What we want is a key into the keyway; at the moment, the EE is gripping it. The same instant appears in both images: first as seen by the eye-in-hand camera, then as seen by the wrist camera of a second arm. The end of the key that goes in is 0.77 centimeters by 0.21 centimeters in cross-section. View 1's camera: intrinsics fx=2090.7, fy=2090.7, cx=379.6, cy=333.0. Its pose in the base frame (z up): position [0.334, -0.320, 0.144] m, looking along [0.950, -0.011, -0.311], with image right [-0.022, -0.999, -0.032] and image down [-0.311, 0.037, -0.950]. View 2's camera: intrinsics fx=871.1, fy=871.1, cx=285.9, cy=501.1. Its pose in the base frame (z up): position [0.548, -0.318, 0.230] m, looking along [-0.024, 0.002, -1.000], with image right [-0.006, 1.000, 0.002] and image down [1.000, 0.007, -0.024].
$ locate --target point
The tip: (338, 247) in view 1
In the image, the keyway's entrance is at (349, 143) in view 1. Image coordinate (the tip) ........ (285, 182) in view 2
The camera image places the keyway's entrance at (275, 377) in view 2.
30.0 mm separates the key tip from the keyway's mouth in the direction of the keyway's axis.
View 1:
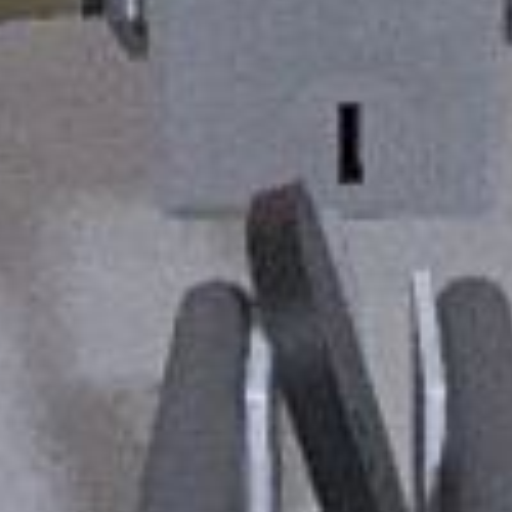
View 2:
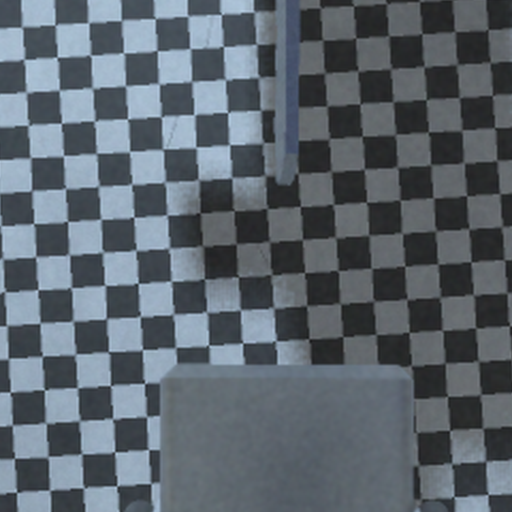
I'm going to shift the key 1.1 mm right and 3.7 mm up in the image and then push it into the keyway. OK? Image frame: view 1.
Not yet. Turn the key 16° clockwise, as seen from its tail end. Then make that move, and guide it straight in.
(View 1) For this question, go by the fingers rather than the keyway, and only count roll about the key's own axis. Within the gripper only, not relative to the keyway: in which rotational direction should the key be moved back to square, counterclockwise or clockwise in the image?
Clockwise
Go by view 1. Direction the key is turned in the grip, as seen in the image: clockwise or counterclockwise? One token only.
counterclockwise
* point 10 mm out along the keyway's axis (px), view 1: (350, 160)
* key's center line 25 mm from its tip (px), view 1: (338, 323)
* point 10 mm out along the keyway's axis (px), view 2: (276, 310)
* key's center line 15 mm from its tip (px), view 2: (285, 82)
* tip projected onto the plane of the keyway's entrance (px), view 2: (283, 379)
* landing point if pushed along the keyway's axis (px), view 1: (337, 181)
